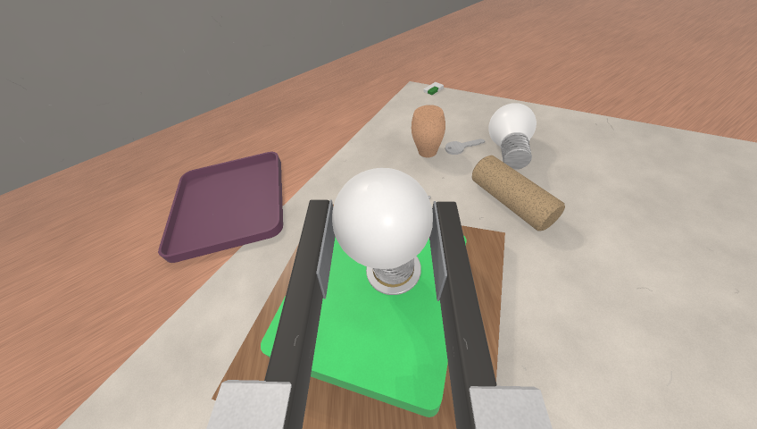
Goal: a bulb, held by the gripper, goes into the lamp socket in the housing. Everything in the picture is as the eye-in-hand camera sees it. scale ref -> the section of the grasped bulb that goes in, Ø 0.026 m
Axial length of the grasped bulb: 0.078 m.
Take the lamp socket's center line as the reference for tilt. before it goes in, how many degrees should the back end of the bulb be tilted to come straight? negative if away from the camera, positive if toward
-7°
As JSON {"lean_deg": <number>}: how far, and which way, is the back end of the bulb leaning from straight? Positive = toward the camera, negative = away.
{"lean_deg": 7}
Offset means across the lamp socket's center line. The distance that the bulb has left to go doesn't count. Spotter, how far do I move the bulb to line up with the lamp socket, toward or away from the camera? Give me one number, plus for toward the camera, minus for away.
-5.8 mm
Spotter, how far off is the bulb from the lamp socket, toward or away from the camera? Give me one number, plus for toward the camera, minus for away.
+5.8 mm
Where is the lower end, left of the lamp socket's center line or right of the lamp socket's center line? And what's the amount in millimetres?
0.6 mm right
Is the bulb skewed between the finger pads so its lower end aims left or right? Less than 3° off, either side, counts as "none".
Right
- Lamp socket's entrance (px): (393, 268)
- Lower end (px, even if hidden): (393, 265)
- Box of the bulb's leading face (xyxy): [375, 248, 412, 283]
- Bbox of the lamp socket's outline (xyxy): [372, 250, 414, 287]
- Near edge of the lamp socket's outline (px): (396, 286)
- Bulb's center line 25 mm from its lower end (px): (389, 247)
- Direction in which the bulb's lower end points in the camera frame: [0.14, 0.54, 0.83]
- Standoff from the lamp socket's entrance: 13.2 mm
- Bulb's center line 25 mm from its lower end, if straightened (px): (390, 242)
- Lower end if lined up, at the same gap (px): (391, 257)
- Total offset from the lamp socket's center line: 5.8 mm
